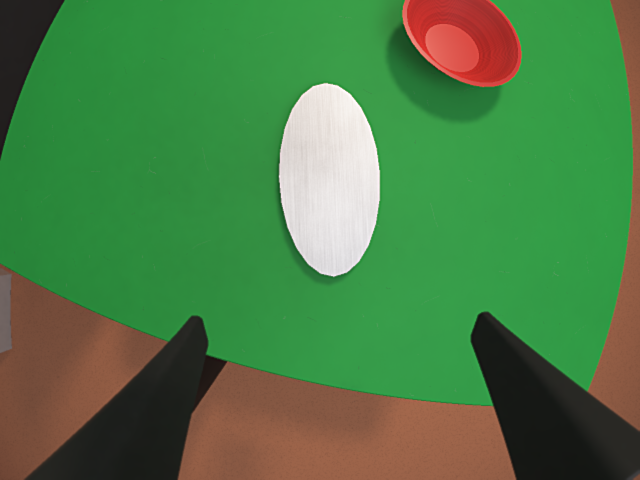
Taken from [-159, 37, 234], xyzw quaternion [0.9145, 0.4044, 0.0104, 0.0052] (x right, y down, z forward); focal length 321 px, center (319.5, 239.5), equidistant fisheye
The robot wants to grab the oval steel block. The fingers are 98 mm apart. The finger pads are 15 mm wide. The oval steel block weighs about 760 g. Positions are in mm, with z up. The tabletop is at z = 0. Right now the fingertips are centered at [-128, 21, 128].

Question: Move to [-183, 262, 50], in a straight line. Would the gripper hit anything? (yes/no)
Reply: no

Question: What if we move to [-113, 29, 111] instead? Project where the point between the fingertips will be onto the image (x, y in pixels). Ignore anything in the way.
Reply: [378, 332]

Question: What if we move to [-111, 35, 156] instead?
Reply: [430, 368]
